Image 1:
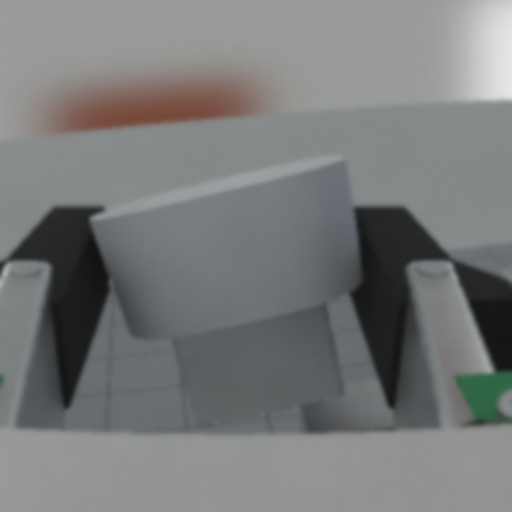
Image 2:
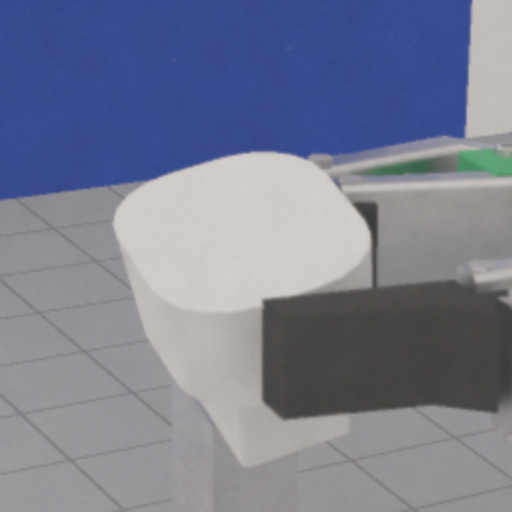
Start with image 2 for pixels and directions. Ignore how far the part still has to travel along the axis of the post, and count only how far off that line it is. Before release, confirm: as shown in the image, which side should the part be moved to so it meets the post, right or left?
Left
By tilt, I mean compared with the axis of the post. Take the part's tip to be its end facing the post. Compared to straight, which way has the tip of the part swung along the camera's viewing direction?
Away from the camera
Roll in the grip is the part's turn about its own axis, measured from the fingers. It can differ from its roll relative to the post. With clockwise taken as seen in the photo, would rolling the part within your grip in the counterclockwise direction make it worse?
No
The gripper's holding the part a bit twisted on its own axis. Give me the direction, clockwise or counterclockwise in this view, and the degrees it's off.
Clockwise, 2°
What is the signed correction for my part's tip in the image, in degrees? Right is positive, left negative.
-8°
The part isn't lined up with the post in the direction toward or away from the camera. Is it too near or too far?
Too near
